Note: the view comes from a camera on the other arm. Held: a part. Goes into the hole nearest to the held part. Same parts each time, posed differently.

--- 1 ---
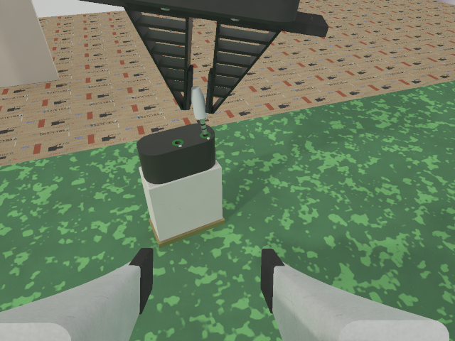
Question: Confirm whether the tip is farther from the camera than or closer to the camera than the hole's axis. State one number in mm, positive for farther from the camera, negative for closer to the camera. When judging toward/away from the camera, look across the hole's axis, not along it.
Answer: -3
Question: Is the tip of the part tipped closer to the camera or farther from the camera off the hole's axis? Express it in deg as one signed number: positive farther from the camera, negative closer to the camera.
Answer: -1

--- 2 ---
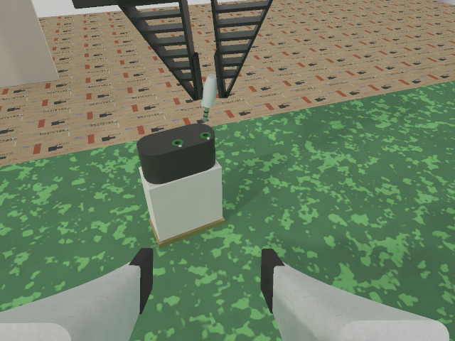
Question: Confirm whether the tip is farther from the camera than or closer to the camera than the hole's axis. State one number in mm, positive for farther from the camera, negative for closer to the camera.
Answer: 0
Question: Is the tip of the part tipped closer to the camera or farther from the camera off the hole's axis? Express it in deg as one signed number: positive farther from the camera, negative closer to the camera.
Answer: 8

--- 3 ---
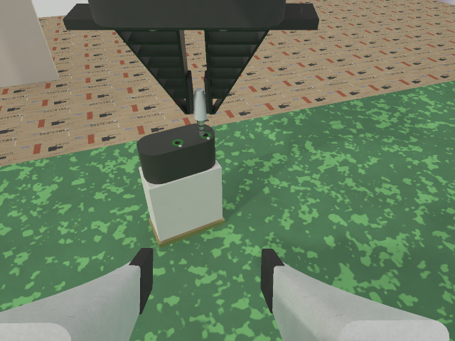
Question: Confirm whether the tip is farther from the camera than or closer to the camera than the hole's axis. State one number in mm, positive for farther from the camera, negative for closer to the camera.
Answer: 0
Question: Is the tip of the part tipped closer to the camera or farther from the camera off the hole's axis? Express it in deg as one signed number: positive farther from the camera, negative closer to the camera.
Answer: 0

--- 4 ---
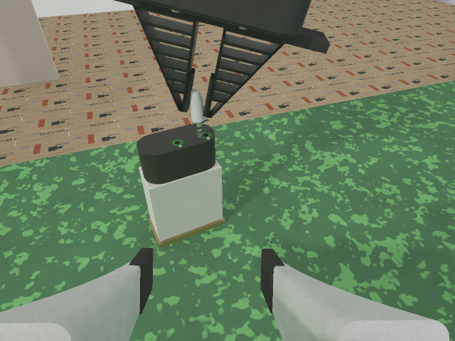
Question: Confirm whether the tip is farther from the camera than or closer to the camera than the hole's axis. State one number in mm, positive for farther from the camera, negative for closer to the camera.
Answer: -2
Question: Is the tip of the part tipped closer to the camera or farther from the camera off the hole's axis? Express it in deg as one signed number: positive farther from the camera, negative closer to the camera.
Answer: -2

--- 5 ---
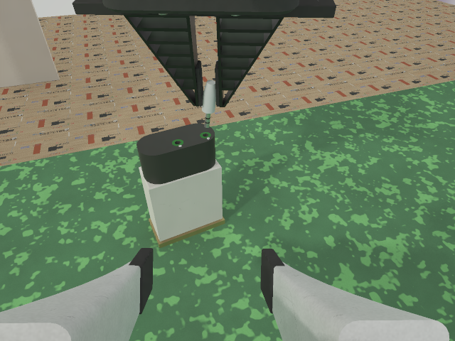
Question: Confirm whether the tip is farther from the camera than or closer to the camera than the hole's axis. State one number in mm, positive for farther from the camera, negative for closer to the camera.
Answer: 0
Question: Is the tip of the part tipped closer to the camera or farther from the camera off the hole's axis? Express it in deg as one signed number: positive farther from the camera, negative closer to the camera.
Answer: 5

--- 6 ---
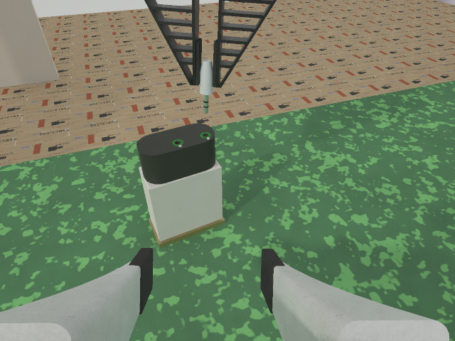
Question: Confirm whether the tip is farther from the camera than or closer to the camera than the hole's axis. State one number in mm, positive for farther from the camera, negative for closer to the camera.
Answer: 1
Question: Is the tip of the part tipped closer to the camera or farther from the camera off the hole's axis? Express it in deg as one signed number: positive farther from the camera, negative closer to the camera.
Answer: -7

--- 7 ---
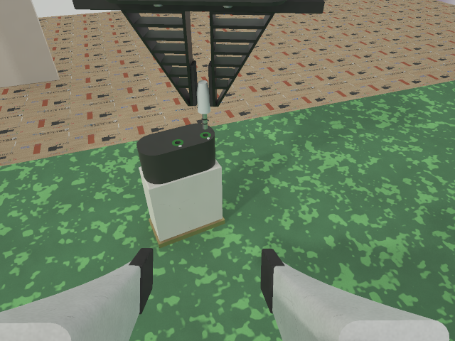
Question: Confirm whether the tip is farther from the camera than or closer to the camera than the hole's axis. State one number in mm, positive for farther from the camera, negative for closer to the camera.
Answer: 0
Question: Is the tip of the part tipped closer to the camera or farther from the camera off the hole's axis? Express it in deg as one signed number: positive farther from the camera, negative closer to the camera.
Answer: 0

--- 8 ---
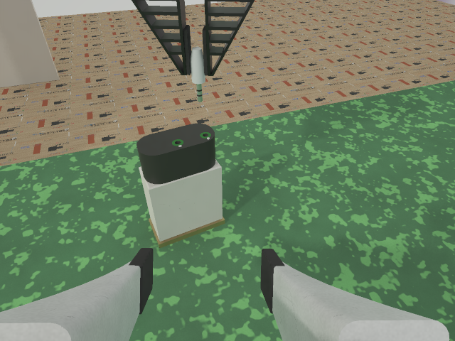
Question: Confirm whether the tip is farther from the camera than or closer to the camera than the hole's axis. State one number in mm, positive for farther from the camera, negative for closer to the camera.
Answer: 3
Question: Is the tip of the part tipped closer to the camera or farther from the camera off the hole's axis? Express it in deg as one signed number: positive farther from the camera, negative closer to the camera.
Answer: 0
